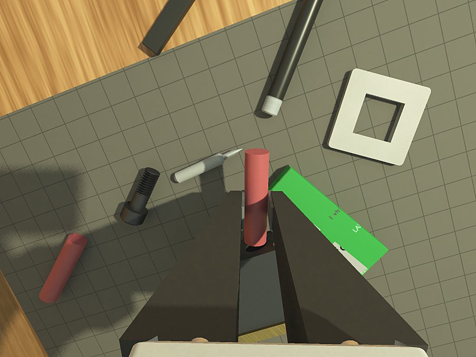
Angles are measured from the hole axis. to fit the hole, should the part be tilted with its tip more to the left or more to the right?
right
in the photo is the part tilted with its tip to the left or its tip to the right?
left
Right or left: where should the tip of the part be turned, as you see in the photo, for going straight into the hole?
right
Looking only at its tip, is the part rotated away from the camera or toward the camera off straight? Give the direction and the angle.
Away from the camera, 11°
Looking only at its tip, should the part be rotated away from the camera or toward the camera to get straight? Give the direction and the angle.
Toward the camera, 11°
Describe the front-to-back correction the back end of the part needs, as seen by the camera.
Leaning away from the camera
